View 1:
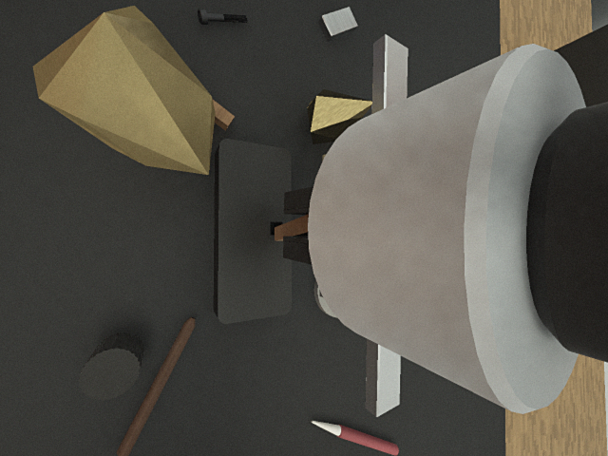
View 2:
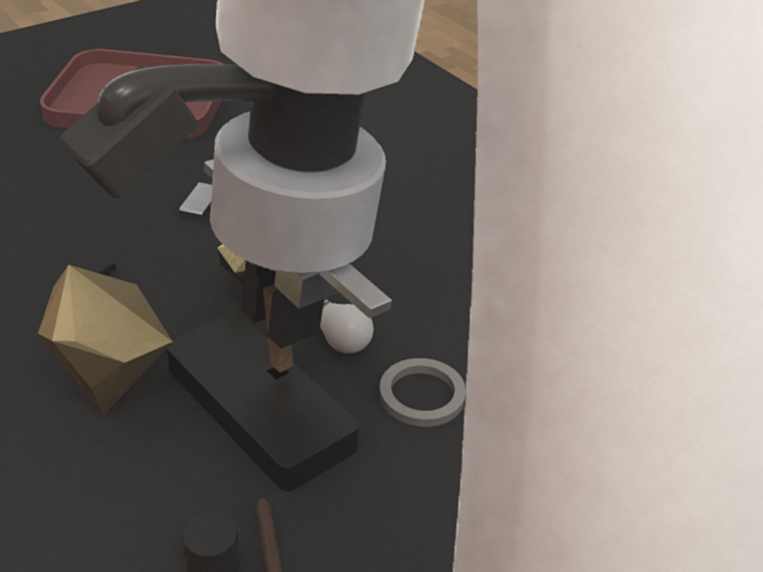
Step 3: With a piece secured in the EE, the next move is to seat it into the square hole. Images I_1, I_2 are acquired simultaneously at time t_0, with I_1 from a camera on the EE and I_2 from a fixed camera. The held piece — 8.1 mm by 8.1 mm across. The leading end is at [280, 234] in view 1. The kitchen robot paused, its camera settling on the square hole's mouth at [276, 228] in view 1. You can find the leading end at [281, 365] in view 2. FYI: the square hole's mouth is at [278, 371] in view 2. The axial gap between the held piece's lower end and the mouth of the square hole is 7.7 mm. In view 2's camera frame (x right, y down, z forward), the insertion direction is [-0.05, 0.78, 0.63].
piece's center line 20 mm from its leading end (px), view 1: [295, 229]
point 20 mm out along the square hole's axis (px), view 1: [289, 227]
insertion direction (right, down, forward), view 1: [-0.46, 0.04, 0.88]
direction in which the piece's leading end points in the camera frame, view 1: [-0.47, 0.15, 0.87]
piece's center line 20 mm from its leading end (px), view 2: [278, 333]
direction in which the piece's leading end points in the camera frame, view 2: [0.02, 0.83, 0.56]
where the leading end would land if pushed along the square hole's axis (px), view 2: [282, 376]
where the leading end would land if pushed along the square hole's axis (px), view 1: [276, 234]
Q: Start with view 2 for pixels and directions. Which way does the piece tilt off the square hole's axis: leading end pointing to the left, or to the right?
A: right
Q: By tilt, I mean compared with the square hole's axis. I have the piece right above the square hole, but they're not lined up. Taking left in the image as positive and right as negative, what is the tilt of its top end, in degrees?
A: 3°
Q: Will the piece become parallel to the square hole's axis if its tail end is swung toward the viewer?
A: yes
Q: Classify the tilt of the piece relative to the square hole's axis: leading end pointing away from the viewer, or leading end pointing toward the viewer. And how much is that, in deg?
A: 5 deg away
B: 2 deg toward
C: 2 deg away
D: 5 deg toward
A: D
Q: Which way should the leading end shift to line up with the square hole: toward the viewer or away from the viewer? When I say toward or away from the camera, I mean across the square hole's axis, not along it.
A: away
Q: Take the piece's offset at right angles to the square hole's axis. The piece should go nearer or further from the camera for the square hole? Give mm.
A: Further, 3 mm.
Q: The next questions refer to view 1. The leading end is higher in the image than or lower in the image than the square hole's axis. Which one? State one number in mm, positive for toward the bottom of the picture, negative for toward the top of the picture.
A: 4
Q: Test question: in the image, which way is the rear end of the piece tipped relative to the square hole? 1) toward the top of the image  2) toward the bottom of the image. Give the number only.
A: 1
